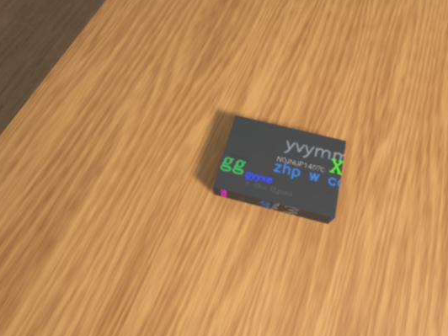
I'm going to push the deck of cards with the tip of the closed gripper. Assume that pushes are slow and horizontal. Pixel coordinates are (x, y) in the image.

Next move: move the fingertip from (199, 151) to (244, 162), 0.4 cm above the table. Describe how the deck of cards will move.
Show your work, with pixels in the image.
In the image, it goes mostly right.
The center of mass is at (280, 167).
The push's line passes through the center of mass.
Pushing right, through the center of mass, slides it with almost no turn.
Answer: It slides along with almost no turn.
